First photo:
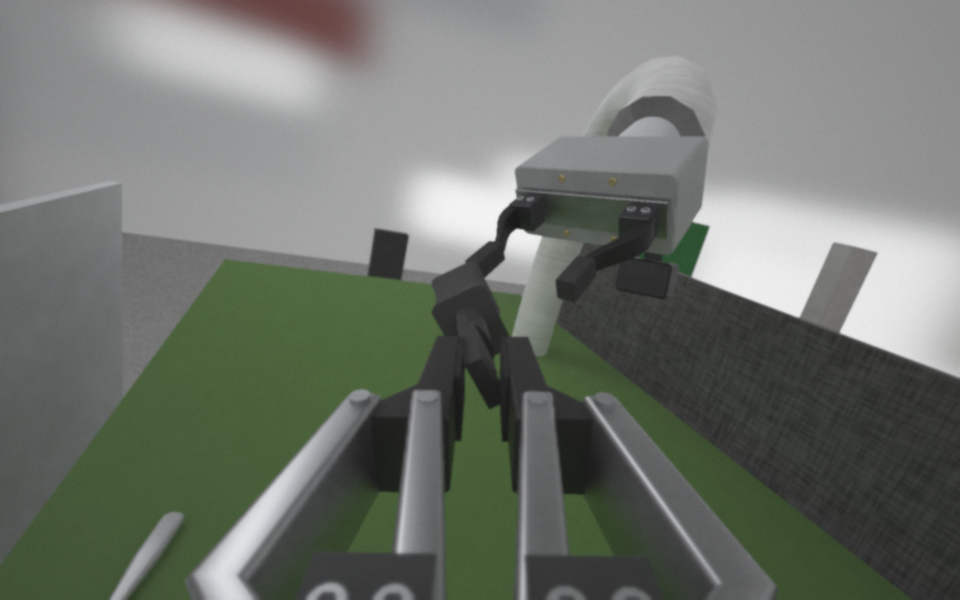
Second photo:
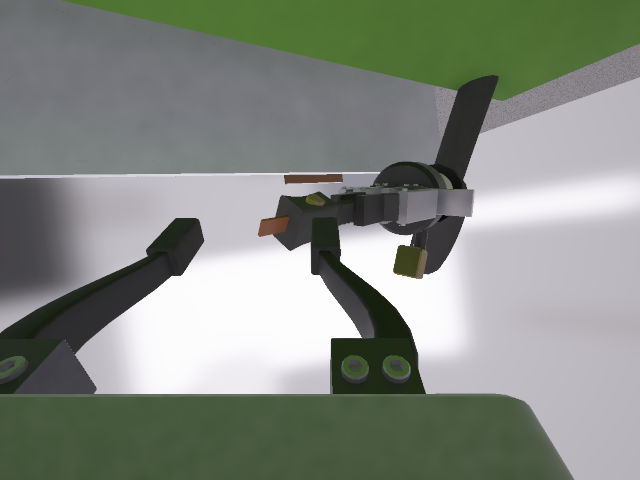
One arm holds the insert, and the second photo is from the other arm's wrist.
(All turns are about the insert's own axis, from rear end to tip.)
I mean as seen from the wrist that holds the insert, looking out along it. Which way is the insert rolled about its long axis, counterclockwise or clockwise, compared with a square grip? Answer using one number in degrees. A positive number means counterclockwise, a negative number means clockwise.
25
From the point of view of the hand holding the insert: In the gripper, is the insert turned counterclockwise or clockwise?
Counterclockwise
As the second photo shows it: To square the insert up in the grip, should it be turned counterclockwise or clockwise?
Counterclockwise
